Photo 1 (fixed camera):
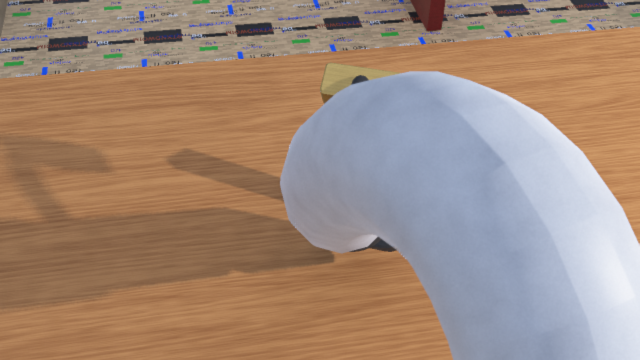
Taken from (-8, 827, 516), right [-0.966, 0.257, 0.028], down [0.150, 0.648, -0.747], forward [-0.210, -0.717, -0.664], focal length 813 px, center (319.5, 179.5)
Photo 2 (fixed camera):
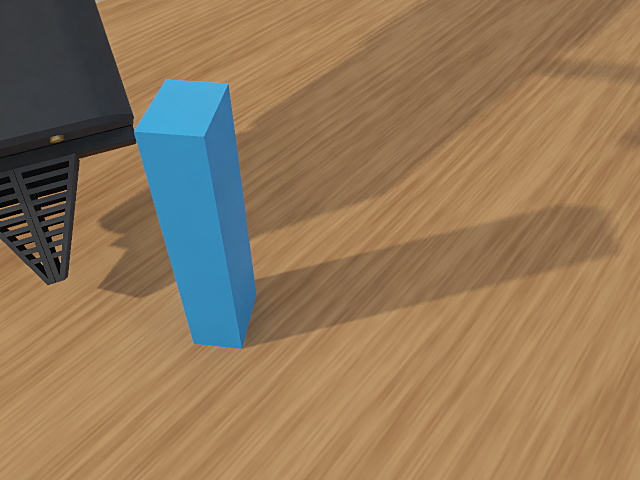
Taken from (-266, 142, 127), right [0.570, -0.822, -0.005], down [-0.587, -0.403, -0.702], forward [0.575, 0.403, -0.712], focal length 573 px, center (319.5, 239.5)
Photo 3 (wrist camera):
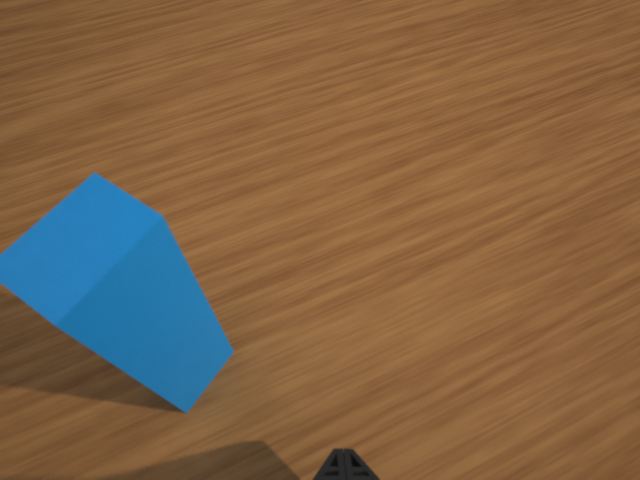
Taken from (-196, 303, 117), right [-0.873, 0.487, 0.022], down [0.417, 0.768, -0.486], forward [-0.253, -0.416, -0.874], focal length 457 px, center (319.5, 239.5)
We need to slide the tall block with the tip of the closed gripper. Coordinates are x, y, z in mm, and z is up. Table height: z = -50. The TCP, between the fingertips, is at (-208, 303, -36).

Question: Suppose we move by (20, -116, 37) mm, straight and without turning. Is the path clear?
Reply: No

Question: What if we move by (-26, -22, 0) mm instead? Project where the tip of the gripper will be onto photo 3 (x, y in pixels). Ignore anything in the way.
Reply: (375, 364)
